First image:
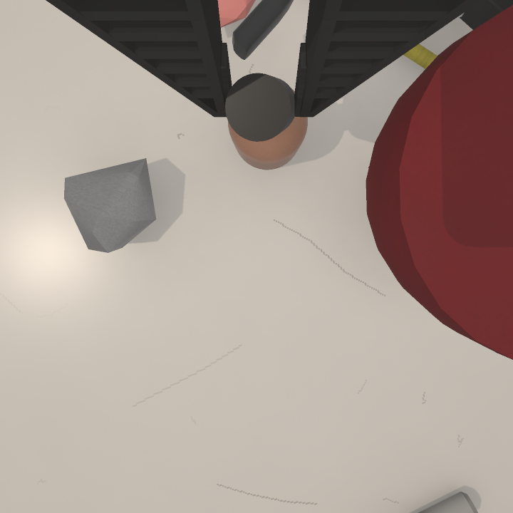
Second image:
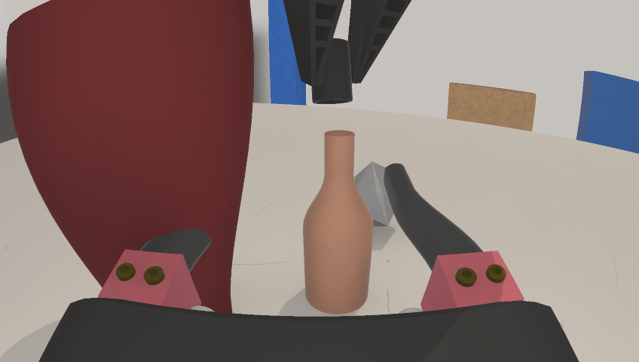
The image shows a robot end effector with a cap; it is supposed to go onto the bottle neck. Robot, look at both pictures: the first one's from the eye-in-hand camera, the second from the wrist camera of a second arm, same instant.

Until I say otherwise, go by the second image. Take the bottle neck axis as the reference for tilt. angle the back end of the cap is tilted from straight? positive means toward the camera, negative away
-14°
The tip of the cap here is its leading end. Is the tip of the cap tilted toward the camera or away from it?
toward
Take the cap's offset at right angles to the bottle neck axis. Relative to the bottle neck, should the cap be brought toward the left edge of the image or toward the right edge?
It should be brought toward the right edge.
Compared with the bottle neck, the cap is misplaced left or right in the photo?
Left
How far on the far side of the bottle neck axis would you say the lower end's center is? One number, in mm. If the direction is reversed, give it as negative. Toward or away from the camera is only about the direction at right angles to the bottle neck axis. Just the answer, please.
+3.1
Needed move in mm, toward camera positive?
3.1 mm
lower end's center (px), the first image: [268, 106]
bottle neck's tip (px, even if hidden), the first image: [268, 100]
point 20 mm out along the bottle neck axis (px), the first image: [269, 84]
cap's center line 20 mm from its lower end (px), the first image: [259, 107]
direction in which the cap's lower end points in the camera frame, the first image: [0.12, -0.29, 0.95]
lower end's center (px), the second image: [332, 101]
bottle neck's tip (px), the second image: [339, 133]
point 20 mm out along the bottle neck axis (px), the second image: [339, 81]
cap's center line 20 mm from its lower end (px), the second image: [329, 52]
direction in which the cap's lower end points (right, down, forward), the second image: [0.05, 0.99, 0.12]
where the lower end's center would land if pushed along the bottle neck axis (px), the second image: [332, 131]
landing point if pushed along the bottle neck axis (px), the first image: [268, 113]
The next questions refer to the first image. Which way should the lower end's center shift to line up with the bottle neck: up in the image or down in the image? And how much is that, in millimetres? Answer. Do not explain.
up, 4.1 mm
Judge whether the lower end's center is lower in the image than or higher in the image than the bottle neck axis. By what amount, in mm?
lower, 4.1 mm
